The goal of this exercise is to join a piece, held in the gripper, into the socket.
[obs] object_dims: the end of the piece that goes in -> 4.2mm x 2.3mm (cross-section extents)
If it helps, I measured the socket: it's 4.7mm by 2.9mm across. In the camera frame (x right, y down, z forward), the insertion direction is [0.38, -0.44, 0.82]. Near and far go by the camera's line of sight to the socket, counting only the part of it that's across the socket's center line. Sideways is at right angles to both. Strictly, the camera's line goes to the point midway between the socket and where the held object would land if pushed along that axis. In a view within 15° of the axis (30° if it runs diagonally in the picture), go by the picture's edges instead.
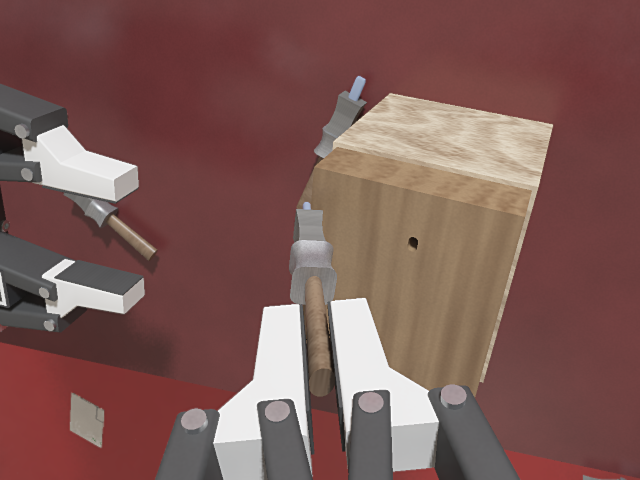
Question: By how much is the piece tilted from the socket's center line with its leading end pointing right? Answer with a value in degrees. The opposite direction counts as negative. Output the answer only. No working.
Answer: -27

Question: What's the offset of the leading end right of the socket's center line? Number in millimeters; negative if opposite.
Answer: -31

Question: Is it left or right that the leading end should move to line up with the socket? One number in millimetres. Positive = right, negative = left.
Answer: 31

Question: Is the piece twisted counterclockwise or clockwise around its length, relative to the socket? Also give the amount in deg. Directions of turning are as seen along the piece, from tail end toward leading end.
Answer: clockwise, 3 degrees

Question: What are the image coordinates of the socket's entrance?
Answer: [412, 244]

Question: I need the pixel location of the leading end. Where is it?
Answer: [306, 206]

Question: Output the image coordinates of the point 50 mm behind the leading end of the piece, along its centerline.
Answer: [316, 325]

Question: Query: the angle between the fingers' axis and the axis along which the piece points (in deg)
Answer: 0 degrees

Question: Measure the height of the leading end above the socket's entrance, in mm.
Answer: 2 mm

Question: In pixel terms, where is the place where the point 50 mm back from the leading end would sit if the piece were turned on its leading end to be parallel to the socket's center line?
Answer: [221, 290]

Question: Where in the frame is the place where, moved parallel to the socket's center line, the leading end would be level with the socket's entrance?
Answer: [309, 203]
